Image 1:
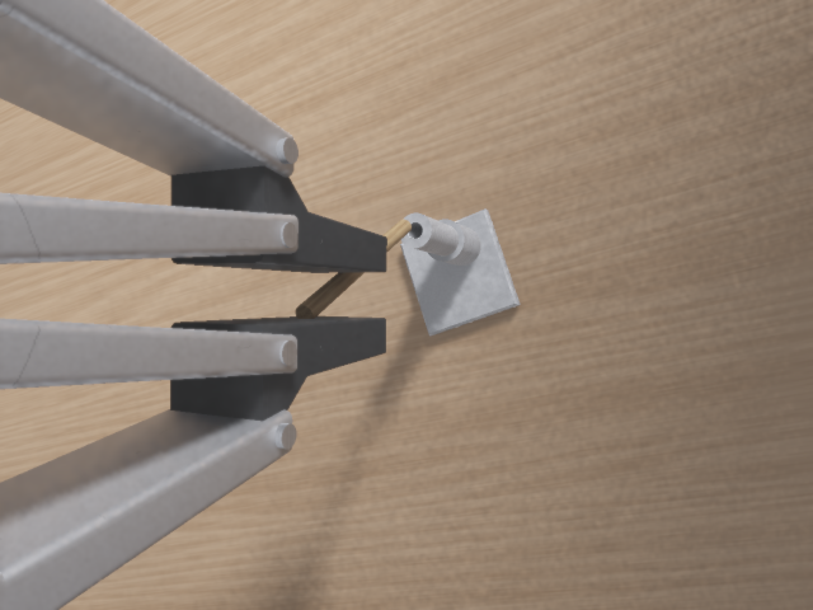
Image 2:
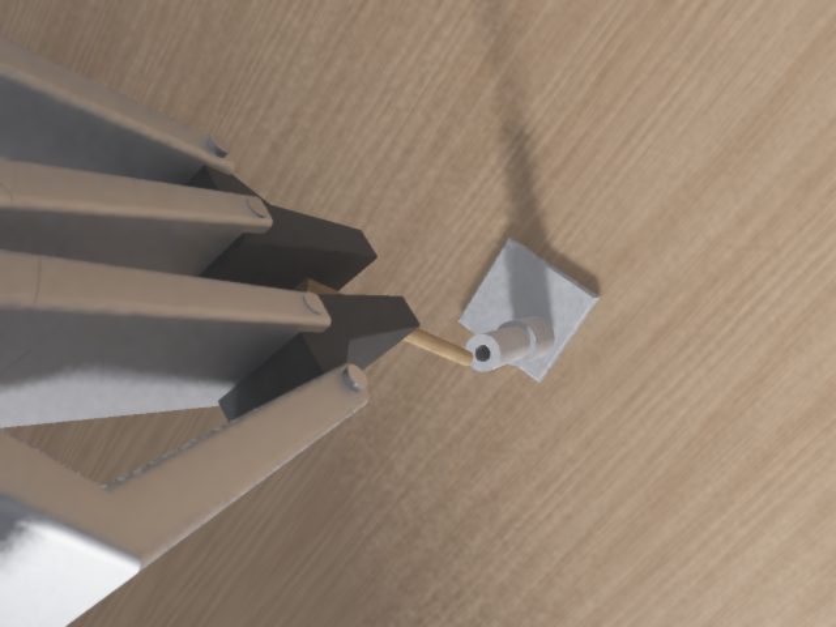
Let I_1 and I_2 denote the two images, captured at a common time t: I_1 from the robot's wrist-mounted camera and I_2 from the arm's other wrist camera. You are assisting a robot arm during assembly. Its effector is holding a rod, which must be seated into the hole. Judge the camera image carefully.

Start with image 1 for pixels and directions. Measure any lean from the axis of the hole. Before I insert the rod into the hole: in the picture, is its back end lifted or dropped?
Dropped
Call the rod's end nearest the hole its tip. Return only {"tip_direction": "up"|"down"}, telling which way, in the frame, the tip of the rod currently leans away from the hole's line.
{"tip_direction": "up"}
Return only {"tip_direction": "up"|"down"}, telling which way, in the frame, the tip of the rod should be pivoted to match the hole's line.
{"tip_direction": "down"}
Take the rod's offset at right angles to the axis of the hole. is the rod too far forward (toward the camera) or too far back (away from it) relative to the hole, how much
too far forward, 0.6 mm
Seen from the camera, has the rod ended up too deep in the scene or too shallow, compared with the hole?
Too shallow
